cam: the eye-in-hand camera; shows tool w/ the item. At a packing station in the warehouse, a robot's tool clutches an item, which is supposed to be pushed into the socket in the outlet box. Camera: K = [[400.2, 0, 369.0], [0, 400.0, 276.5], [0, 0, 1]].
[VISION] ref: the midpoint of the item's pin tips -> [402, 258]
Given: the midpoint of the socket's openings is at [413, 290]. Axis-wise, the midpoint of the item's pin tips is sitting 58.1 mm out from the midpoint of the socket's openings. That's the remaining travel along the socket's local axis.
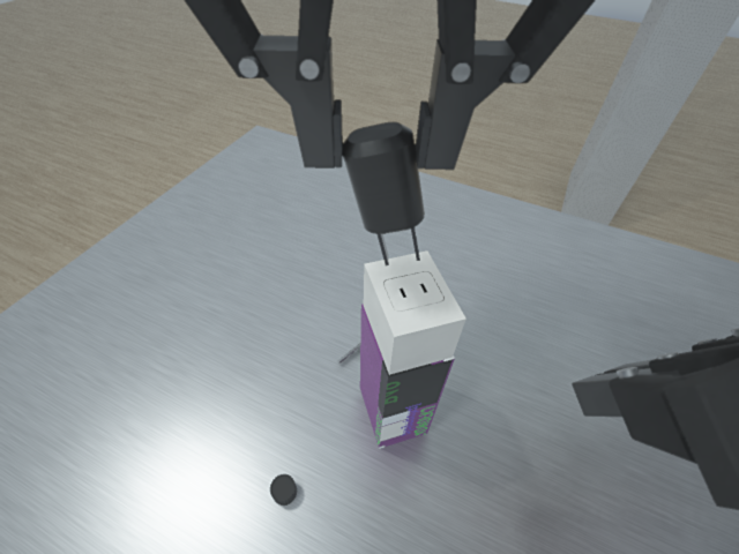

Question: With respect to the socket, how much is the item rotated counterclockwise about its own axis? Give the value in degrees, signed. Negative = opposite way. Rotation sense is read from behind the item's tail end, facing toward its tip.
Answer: -16
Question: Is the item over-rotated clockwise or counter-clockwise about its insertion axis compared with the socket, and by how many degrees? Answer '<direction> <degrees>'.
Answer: clockwise 16
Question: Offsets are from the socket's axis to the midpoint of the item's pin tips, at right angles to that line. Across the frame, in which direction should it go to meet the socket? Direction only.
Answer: right
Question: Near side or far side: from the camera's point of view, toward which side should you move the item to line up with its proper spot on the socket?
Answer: Far side
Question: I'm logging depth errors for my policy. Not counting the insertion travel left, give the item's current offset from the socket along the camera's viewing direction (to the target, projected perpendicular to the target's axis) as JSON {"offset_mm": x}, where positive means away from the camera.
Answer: {"offset_mm": -33}
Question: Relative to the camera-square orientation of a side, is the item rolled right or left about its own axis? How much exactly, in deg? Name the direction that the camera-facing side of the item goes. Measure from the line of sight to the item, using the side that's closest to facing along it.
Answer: left, 5°
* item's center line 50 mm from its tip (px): [378, 150]
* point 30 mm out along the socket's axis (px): [419, 253]
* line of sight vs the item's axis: 45°
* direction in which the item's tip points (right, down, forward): [0.21, 0.65, 0.73]
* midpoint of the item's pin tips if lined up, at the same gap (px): [427, 210]
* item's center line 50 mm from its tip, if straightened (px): [416, 147]
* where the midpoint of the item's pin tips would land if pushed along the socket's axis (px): [392, 336]
